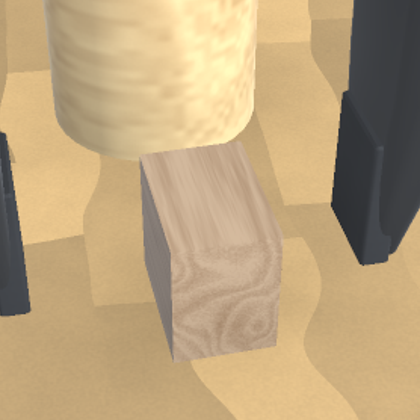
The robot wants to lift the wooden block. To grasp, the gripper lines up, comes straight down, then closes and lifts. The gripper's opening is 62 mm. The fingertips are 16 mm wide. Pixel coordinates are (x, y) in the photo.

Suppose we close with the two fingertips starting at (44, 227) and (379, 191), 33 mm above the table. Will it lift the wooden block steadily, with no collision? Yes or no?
No
